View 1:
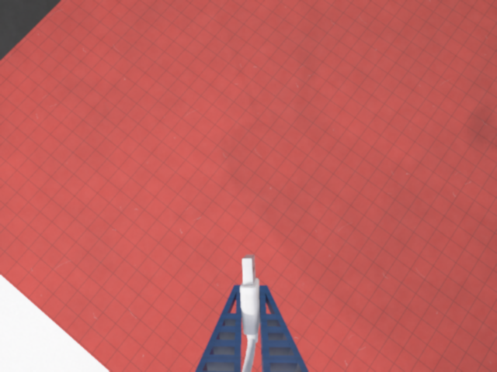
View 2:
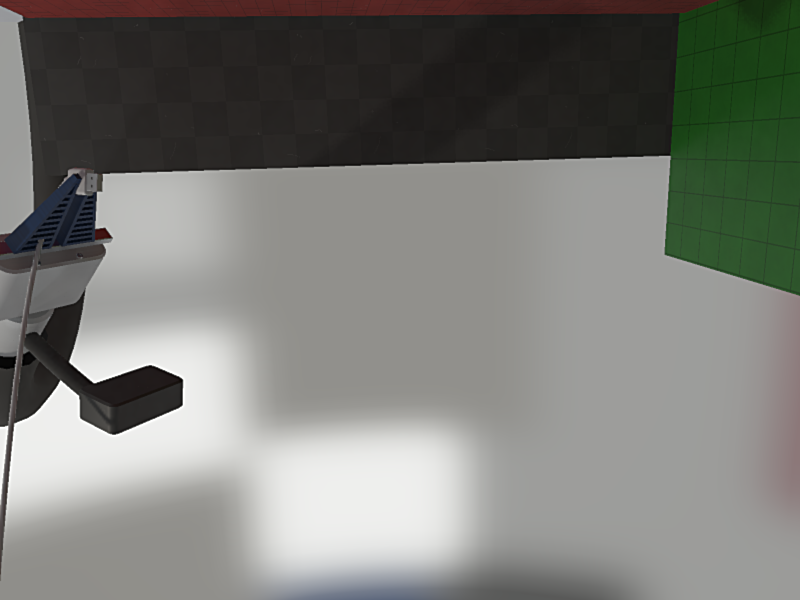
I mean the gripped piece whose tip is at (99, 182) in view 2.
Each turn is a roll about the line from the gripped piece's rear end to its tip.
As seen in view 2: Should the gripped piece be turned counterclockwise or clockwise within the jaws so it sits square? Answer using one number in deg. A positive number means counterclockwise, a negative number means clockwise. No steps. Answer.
+9
